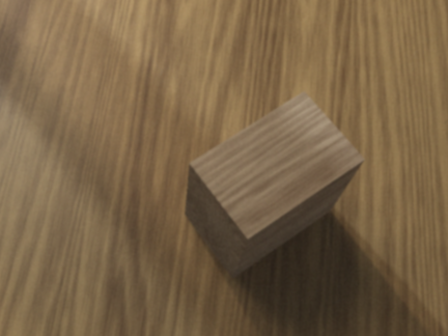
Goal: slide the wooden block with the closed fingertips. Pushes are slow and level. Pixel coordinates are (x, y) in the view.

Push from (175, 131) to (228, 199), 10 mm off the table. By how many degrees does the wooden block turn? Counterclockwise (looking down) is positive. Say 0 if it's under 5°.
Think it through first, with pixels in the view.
In the view, it goes mostly down.
The center of mass is at (266, 189). Projected to the push's height, it's at (260, 205).
The push's line passes left of the center of mass.
Pushing down, left of the center of mass, turns it counterclockwise.
Answer: 46
